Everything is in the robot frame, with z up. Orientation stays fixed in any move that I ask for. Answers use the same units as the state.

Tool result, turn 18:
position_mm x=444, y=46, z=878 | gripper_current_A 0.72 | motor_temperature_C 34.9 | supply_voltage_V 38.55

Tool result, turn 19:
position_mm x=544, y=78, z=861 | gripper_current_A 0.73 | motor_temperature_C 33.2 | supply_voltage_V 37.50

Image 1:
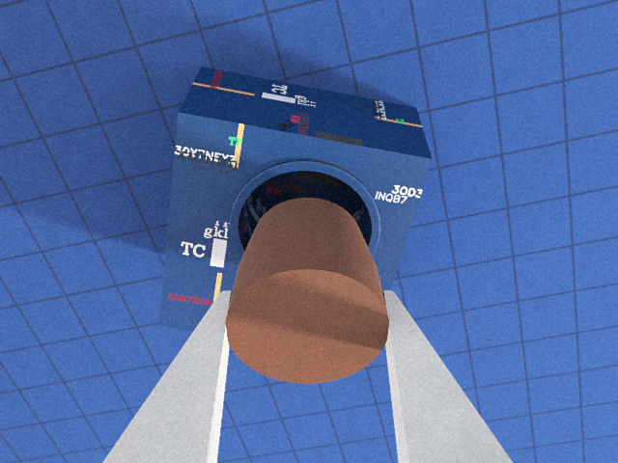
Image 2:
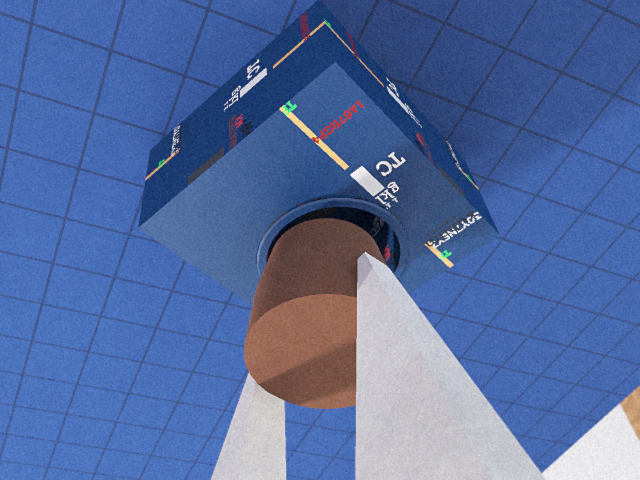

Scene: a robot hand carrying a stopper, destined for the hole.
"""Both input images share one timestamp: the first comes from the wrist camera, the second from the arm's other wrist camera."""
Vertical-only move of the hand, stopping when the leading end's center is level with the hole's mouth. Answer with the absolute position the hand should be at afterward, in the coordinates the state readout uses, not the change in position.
x=544, y=78, z=860
